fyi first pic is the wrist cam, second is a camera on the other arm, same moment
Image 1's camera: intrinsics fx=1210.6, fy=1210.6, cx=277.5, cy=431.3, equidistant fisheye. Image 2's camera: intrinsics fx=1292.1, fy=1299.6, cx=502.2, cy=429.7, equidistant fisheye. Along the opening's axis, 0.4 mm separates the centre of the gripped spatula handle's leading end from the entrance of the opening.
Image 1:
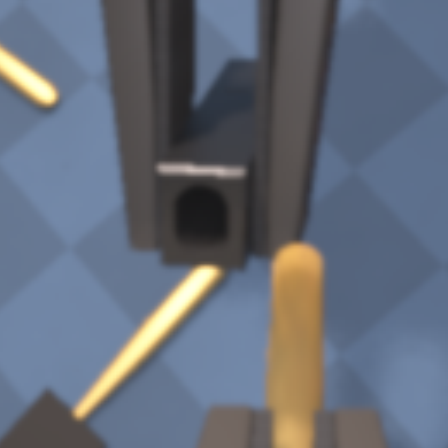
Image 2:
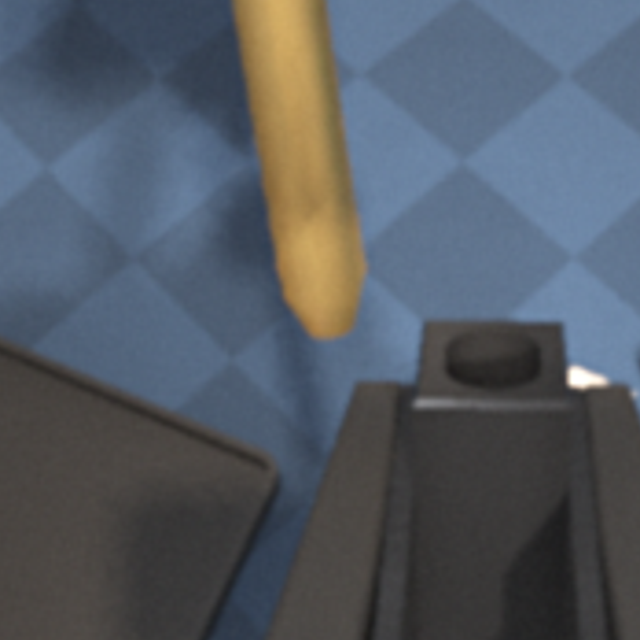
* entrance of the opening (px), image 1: [201, 220]
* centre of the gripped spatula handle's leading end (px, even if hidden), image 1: [298, 265]
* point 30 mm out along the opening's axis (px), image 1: [153, 319]
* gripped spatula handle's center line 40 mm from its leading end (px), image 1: [294, 415]
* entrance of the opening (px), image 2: [493, 358]
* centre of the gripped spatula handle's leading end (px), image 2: [332, 323]
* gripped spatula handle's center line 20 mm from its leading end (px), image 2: [295, 97]
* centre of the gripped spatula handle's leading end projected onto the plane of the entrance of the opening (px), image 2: [332, 327]
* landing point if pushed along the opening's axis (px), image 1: [298, 264]
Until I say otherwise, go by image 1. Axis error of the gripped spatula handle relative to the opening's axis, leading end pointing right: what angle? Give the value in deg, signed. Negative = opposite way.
-6
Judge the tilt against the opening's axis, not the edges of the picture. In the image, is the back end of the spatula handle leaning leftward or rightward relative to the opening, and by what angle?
Rightward, 6°
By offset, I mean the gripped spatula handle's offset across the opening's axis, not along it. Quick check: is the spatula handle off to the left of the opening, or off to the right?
It's off to the right.
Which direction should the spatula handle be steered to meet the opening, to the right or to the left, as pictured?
It should be steered to the left.
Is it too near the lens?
No
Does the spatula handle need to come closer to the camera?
Yes.
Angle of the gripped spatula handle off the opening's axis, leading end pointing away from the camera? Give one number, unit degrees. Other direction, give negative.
3
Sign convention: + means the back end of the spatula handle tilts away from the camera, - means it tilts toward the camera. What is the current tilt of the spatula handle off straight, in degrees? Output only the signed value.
-3
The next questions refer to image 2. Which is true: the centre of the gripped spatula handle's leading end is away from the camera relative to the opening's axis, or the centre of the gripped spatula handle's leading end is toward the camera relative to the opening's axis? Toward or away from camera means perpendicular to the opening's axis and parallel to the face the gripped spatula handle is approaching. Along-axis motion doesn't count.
away
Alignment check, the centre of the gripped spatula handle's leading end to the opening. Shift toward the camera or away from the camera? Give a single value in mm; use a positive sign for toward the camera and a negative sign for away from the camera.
6.6
